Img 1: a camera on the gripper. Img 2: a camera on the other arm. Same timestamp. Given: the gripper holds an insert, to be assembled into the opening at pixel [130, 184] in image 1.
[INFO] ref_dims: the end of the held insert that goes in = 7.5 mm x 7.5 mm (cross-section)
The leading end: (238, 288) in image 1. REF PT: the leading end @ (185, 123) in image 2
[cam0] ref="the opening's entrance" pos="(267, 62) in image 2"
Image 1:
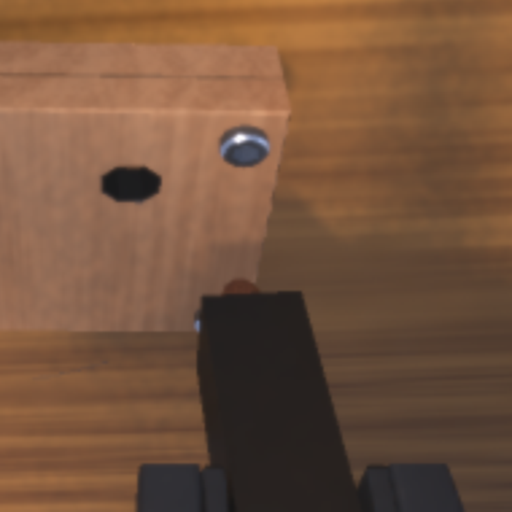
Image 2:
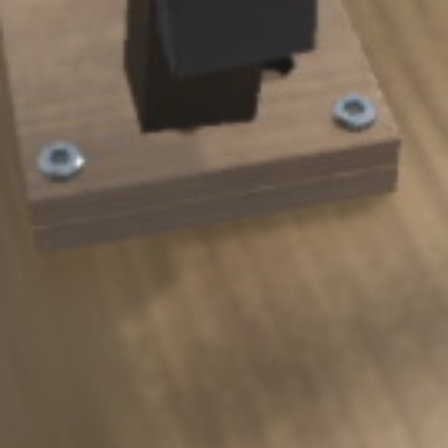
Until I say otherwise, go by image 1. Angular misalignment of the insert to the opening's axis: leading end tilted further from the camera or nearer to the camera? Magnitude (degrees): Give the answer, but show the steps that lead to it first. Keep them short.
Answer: Leading end at (238, 288)
20 mm back along its center line: (271, 446)
If it were straight, that would be at (260, 454)
The difference has a component of 6.9 px nearer to the camera
At about 3.73 px/mm, that's 6.9 / 3.73 = 1.8 mm
Its tail end leans asin(1.8 / 20) = 5° that way, so its leading end points further from the camera
Final answer: 5 degrees further

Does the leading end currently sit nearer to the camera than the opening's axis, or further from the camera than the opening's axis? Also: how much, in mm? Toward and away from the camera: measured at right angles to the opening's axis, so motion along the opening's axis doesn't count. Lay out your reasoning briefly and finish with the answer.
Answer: Image 1: leading end at (238, 288), opening at (130, 184)
Image 2: leading end at (185, 123), opening at (267, 62)
Let g be the gap along the axis, d the offset away from image 1's camera, and s the offset to the right in image 1
s ≈ 13.6 mm
In image 1 it looks 13.6 mm out along the axis: 0.82 g + 0.57 d - 0.04 s = 13.6
In image 2 it looks -11.2 mm across the axis (right is positive): -0.94 d + 0.35 s = -11.2
Solving: g = 5.4 mm, d = 17.0 mm
Final answer: 17.0 mm further

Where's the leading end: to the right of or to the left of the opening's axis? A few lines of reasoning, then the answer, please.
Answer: Leading end at (238, 288), opening at (130, 184)
Gap along the axis ≈ 5.5 mm
Pushed straight in, it lands at (233, 250)
Its miss has a component of 96.9 px to the right
Scale that way ≈ 7.13 px/mm
Offset = 96.9 / 7.13 = 13.6 mm
Final answer: right

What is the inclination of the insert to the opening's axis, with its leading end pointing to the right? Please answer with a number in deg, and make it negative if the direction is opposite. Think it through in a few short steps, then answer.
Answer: Leading end at (238, 288)
20 mm back along its center line: (271, 446)
If it were straight, that would be at (260, 454)
The difference has a component of 10.2 px to the right
At about 8.45 px/mm, that's 10.2 / 8.45 = 1.2 mm
Its tail end leans asin(1.2 / 20) = 3° that way, so its leading end points to the left
Final answer: -3
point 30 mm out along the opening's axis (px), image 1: (137, 439)
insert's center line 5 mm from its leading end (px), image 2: (187, 98)
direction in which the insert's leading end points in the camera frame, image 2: [-0.11, 0.65, 0.75]
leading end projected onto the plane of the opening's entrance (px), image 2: (186, 151)

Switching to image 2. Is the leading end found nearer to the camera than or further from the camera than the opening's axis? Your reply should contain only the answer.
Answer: nearer

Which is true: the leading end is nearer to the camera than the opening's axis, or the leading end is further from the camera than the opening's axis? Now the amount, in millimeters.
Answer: 18.2 mm nearer

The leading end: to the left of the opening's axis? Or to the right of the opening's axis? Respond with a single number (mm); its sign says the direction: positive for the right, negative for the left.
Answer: -11.9

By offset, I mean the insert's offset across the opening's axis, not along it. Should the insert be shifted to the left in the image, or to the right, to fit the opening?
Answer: It should be shifted to the right.
